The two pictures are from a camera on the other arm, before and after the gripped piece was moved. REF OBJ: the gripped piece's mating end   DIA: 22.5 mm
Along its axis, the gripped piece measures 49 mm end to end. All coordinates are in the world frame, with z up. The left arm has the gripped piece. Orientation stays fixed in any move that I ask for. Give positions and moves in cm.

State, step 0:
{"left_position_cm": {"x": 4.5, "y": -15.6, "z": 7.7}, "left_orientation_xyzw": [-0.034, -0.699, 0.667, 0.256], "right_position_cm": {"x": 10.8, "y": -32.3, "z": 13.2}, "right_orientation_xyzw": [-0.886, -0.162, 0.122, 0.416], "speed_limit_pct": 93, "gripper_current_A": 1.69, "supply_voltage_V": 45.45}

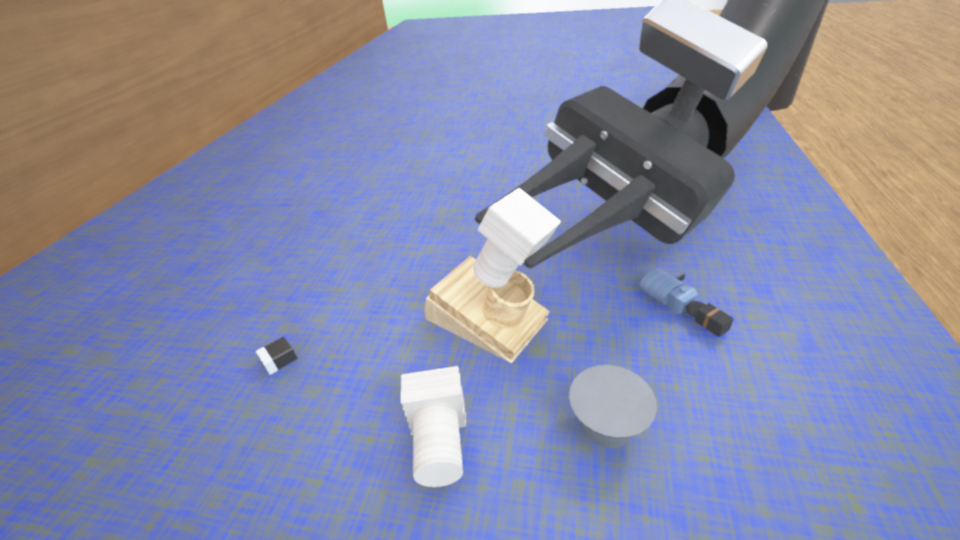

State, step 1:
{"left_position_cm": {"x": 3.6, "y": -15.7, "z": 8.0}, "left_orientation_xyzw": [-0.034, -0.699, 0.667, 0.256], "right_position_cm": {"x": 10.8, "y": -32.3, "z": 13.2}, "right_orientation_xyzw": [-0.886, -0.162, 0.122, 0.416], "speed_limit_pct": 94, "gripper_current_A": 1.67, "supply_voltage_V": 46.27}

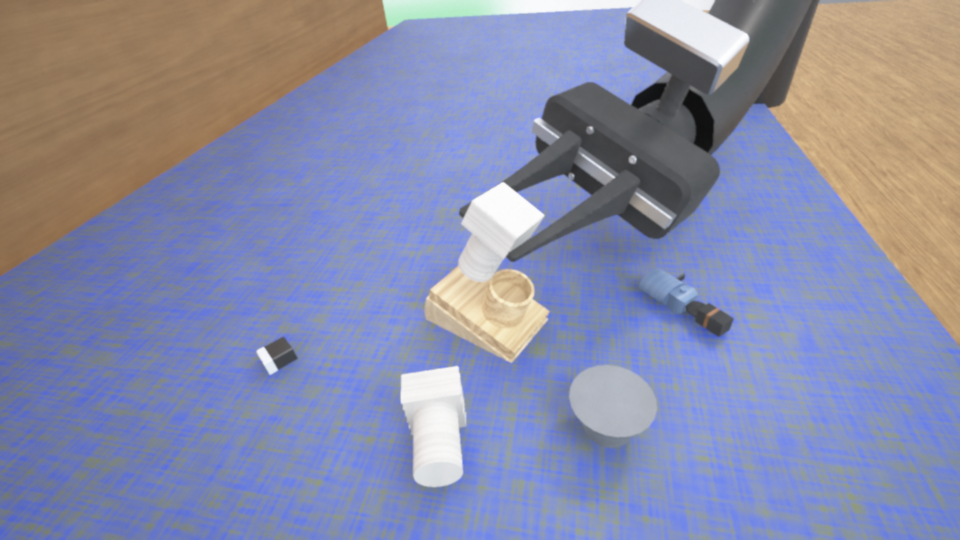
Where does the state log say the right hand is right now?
{"x": 10.8, "y": -32.3, "z": 13.2}
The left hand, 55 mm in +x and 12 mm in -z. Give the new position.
{"x": 9.1, "y": -15.7, "z": 6.8}
